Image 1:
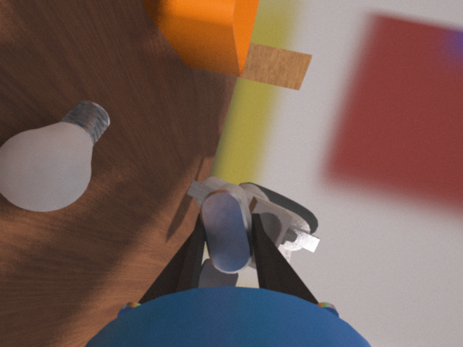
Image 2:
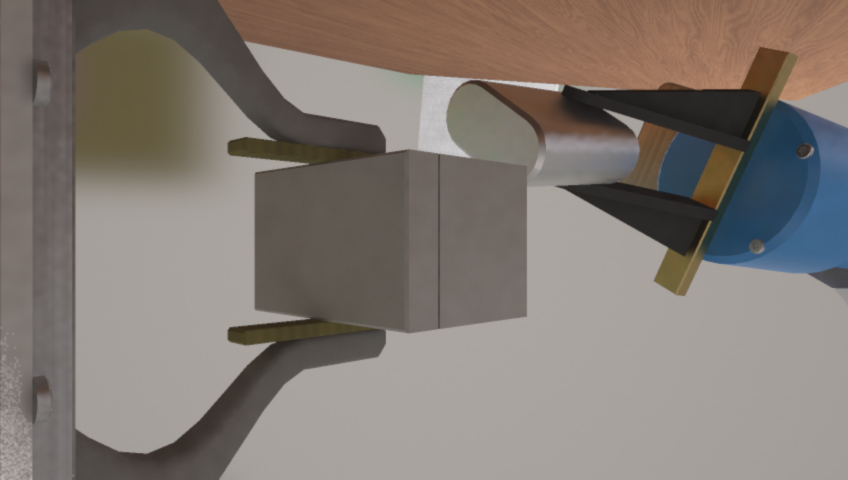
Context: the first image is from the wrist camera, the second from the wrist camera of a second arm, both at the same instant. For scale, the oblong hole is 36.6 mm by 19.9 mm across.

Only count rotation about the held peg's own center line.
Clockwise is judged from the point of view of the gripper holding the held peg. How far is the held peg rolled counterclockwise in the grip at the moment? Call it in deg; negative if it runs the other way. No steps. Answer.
13
